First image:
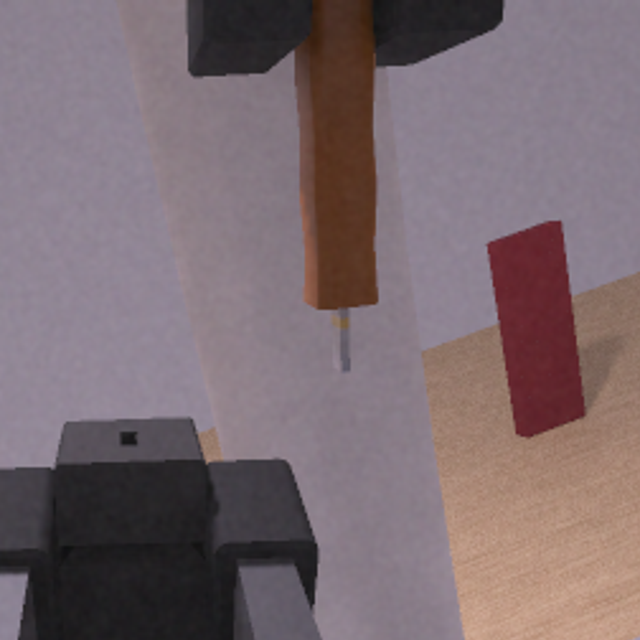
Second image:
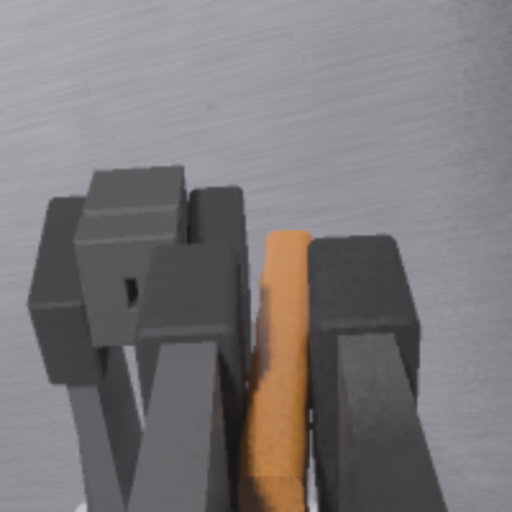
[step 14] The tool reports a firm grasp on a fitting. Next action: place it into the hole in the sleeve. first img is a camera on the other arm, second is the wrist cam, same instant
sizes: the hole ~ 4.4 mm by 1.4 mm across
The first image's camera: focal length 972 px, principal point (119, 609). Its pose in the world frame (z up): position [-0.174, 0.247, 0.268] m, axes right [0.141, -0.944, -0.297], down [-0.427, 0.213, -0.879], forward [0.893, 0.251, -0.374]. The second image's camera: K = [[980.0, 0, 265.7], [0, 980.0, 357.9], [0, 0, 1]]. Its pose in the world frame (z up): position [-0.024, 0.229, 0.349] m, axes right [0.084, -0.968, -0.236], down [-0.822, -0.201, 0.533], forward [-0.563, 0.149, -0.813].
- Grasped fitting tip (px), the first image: (341, 369)
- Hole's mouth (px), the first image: (128, 438)
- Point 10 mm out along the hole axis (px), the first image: (125, 324)
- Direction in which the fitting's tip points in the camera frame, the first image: [0.12, 0.92, 0.38]
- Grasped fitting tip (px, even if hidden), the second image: (292, 248)
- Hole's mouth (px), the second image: (132, 294)
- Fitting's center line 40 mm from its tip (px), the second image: (277, 453)
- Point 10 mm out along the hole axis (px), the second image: (125, 336)
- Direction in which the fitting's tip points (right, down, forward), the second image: [0.05, -0.53, 0.85]
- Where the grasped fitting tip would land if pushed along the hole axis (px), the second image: (290, 232)
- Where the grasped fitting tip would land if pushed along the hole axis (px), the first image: (339, 412)
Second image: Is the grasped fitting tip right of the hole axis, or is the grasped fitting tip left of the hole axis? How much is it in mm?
Right, 19.3 mm
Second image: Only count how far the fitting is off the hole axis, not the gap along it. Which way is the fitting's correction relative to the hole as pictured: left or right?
Left
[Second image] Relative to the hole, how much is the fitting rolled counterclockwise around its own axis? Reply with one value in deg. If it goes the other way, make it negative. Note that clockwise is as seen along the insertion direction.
-1
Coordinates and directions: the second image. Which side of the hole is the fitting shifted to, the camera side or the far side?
The camera side, 9.7 mm.
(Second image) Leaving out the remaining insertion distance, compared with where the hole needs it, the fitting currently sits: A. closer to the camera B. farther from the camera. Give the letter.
A
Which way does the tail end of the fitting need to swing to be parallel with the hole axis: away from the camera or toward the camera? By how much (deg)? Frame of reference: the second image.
Away, 1°
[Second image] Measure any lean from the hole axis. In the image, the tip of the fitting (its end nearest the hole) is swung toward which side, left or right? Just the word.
right
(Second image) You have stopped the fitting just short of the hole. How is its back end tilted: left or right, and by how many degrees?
Left, 5°
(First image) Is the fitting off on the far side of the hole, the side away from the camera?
Yes
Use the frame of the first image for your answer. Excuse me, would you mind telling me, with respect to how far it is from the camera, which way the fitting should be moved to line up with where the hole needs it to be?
Nearer the camera
